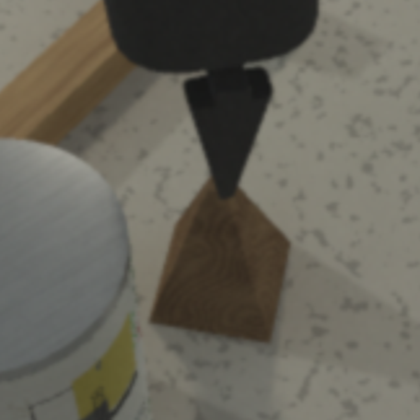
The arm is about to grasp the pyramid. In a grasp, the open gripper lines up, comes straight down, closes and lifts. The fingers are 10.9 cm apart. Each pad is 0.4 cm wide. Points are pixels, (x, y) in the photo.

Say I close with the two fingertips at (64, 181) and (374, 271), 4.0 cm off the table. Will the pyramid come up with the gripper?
Yes
